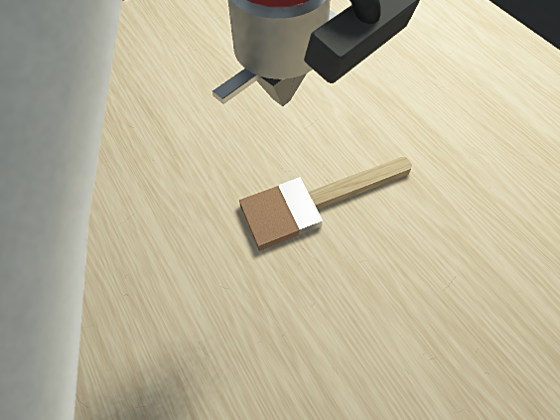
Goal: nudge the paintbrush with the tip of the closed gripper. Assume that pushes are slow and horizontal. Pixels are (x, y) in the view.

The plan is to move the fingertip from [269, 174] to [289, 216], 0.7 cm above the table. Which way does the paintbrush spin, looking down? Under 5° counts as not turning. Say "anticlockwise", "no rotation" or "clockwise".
anticlockwise

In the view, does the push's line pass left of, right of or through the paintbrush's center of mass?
Left of it

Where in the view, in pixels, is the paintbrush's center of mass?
[311, 201]

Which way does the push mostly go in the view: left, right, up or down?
down
